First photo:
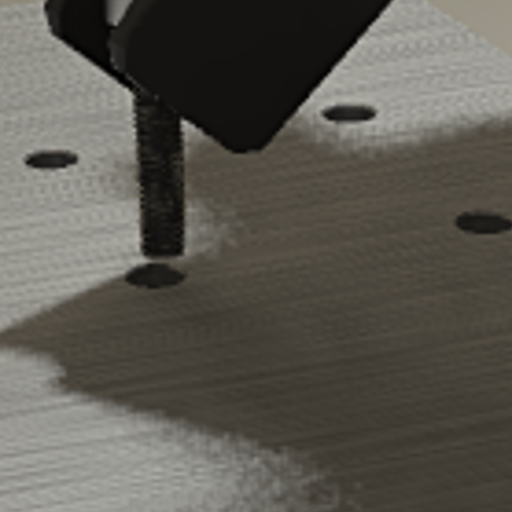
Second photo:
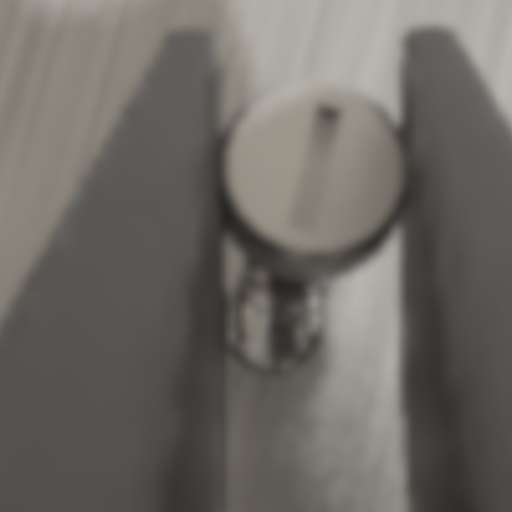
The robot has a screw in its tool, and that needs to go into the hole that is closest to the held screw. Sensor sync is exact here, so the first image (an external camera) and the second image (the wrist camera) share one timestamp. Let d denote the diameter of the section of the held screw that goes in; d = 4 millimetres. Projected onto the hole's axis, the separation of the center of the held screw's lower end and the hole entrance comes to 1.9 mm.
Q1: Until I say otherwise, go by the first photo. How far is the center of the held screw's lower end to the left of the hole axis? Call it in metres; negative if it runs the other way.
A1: -0.0007

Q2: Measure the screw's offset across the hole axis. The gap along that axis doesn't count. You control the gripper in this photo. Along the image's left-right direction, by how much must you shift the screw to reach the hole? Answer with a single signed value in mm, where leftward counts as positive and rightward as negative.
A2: +0.7 mm

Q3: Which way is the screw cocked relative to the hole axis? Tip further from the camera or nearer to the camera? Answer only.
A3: nearer
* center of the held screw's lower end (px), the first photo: (163, 252)
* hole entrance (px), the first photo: (155, 275)
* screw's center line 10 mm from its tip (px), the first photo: (158, 135)
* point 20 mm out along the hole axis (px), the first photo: (152, 41)
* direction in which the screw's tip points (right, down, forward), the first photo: [0.10, 0.89, 0.44]
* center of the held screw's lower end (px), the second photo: (270, 328)
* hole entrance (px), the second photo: (270, 323)
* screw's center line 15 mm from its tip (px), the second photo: (298, 227)
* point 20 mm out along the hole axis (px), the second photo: (277, 181)
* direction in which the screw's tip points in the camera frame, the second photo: [-0.09, 0.33, 0.94]
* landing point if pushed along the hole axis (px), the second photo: (270, 339)
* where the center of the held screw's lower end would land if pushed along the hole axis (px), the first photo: (163, 273)
